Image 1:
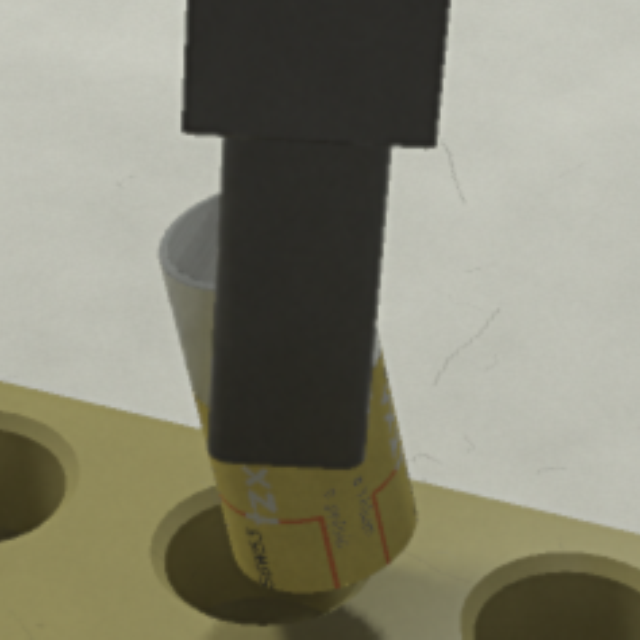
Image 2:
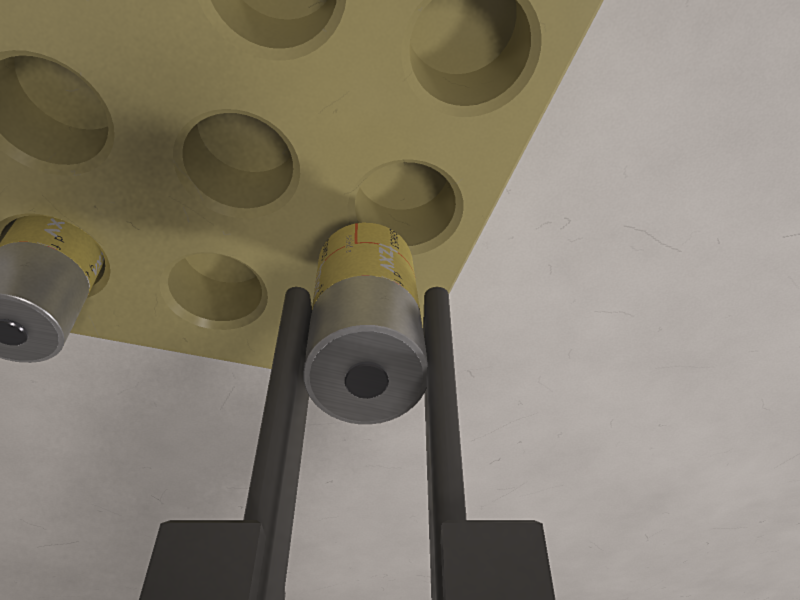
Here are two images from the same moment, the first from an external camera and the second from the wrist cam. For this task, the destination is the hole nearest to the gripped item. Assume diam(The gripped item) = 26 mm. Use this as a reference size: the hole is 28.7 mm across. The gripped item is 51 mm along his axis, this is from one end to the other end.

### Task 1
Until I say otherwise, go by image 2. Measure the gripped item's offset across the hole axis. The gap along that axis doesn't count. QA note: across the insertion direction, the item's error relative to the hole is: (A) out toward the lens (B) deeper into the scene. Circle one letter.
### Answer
B
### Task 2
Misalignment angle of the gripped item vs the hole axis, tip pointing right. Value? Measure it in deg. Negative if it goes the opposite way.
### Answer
-1
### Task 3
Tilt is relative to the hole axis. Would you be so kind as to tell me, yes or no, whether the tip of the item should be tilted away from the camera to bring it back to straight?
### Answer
No
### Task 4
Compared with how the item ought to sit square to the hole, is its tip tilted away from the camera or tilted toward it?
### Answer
Away from the camera
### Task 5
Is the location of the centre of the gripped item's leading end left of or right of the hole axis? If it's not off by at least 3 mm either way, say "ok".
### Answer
left
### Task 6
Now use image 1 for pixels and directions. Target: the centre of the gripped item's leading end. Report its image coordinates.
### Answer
(325, 532)
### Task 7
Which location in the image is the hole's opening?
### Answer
(263, 549)
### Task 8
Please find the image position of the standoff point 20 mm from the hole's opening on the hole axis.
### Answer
(266, 438)
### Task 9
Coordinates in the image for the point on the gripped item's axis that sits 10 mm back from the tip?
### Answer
(312, 474)
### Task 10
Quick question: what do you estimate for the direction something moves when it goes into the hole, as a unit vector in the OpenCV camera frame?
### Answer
[-0.04, 0.88, 0.47]
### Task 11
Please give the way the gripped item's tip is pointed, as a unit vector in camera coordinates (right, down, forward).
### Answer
[0.17, 0.87, 0.46]
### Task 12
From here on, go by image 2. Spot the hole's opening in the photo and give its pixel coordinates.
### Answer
(405, 210)
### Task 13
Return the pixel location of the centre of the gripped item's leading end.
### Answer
(365, 265)
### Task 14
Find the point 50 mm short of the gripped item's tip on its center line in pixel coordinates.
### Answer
(366, 378)
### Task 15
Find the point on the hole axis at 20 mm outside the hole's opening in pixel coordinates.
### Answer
(409, 255)
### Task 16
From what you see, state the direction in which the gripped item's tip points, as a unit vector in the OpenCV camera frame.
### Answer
[-0.05, -0.51, 0.86]
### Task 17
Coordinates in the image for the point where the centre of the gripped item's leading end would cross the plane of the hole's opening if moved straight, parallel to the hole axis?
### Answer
(365, 236)
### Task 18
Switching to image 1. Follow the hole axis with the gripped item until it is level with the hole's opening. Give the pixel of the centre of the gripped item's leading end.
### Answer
(323, 604)
